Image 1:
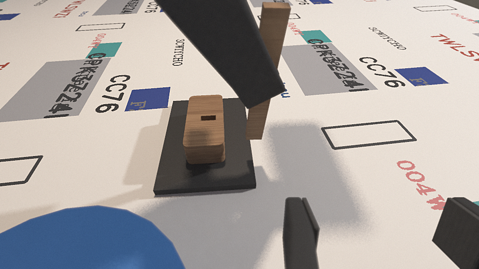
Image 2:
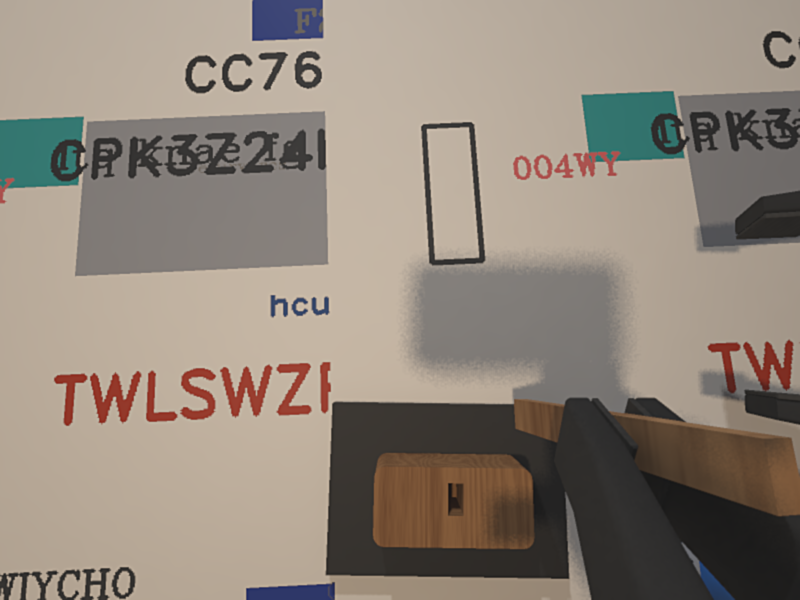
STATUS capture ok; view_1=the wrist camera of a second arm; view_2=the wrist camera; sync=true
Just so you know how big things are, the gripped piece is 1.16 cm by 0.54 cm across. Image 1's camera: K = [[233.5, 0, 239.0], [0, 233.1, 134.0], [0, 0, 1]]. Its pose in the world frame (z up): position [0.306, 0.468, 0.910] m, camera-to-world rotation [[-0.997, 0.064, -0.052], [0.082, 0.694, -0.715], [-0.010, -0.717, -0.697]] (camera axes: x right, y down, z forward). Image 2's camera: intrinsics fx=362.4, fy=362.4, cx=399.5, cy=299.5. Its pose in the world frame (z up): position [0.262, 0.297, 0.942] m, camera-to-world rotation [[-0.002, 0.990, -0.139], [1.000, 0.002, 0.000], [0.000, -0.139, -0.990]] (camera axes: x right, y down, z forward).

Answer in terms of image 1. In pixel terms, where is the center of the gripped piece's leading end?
(253, 136)
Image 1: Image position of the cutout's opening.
(208, 117)
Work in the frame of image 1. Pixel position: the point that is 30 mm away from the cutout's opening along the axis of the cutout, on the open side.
(203, 86)
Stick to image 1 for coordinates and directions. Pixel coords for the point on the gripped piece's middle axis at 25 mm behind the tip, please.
(257, 113)
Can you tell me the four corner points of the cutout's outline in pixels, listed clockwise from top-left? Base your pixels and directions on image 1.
(200, 115), (215, 115), (215, 120), (200, 120)
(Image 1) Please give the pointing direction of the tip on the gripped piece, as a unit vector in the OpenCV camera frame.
[-0.06, 0.62, 0.78]
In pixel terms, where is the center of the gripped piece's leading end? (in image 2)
(520, 413)
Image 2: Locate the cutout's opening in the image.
(455, 499)
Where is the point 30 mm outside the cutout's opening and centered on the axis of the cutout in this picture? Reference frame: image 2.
(469, 537)
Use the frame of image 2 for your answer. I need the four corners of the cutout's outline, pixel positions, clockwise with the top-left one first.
(447, 483), (463, 483), (463, 516), (448, 515)
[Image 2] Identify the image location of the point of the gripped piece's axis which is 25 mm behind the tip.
(554, 421)
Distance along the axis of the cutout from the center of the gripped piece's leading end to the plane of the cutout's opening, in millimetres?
1.9 mm
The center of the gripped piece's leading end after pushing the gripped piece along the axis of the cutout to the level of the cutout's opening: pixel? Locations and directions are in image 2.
(519, 412)
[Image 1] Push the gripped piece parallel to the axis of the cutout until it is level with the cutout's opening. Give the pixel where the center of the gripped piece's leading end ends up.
(253, 138)
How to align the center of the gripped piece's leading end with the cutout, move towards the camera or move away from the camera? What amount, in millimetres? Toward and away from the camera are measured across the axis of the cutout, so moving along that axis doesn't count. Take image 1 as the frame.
Away, 26.6 mm
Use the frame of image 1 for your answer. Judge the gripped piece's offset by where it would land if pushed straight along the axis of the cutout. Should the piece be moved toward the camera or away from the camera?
away from the camera
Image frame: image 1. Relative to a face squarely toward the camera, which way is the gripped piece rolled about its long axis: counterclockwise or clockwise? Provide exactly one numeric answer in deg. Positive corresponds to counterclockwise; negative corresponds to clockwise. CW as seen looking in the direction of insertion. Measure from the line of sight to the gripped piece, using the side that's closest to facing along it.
14.7
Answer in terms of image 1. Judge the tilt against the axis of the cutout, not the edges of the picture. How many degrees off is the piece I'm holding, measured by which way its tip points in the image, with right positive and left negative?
-3.5°
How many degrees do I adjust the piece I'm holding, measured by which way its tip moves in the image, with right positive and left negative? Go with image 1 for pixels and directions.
3.5°
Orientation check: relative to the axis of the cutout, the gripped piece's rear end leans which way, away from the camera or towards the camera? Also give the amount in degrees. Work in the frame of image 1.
Towards, 7.9°
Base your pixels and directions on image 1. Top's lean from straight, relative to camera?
7.9° toward the camera.
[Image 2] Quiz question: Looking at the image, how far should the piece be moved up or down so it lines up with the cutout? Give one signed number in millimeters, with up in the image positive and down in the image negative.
-33.8 mm
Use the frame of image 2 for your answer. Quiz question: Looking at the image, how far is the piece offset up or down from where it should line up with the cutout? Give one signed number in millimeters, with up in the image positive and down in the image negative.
+33.8 mm
